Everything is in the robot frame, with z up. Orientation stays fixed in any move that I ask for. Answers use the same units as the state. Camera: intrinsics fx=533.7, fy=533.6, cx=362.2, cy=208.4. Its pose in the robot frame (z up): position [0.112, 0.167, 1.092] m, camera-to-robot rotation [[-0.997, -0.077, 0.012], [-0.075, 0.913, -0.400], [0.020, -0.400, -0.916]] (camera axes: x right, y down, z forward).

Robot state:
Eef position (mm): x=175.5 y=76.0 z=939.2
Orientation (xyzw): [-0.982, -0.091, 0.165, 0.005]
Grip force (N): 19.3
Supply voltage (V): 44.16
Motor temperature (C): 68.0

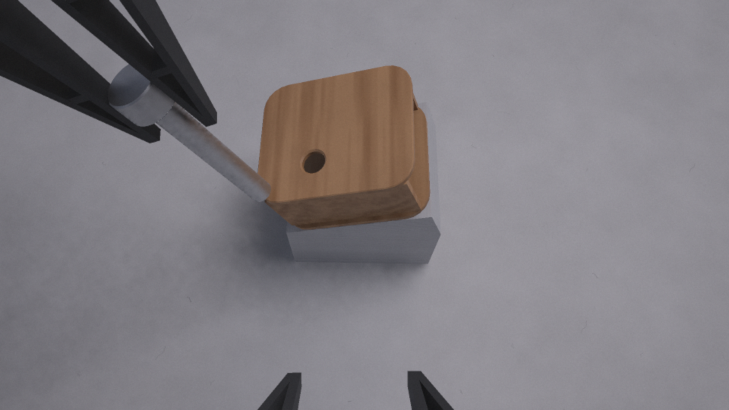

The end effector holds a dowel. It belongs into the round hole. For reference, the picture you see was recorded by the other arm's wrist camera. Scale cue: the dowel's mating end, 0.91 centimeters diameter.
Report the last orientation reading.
[-0.982, -0.091, 0.165, 0.005]
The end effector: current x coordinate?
175.5 mm
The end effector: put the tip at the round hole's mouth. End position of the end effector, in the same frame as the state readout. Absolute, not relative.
x=156.1 y=62.8 z=944.5
